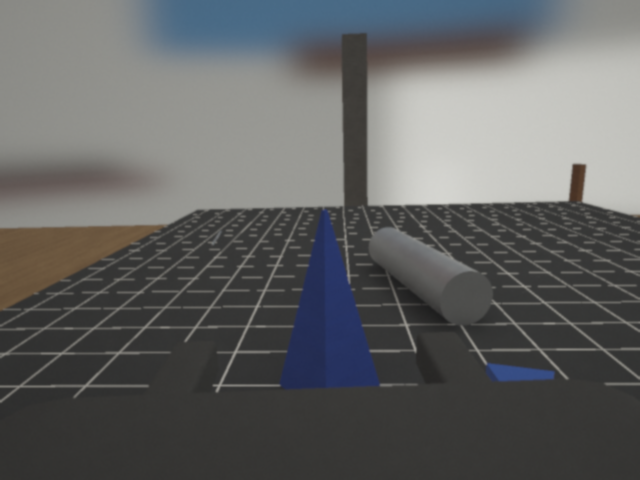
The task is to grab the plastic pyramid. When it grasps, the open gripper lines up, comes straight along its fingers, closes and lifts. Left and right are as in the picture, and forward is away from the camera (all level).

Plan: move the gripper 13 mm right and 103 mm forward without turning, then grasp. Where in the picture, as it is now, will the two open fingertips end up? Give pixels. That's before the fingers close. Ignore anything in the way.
(288, 256) and (397, 253)

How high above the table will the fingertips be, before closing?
76 mm

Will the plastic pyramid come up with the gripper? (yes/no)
no

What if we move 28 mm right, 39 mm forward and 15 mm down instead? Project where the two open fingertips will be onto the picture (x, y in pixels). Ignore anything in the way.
(317, 338) and (465, 333)

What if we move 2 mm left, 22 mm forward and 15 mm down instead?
(231, 365) and (395, 359)
